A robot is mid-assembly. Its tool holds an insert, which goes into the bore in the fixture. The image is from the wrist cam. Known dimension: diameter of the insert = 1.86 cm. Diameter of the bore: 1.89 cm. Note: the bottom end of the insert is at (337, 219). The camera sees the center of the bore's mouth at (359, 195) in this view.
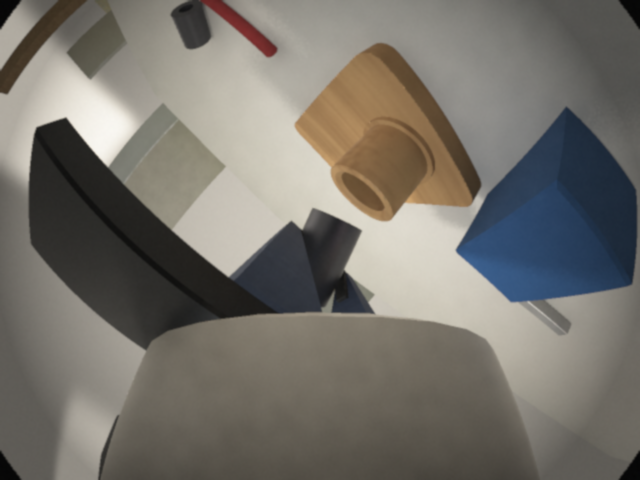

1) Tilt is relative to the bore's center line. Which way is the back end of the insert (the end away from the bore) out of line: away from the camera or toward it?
Away from the camera
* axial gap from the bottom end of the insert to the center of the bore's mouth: 11.5 mm
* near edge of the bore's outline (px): (366, 187)
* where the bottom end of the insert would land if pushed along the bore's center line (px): (358, 195)

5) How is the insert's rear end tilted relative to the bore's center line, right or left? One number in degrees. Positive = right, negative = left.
17
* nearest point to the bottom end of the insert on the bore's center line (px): (338, 219)
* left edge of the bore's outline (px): (339, 177)
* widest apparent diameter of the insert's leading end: 55 px
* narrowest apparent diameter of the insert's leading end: 3 px
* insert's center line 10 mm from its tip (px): (324, 246)
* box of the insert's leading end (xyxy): [312, 207, 362, 230]
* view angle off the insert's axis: 87°
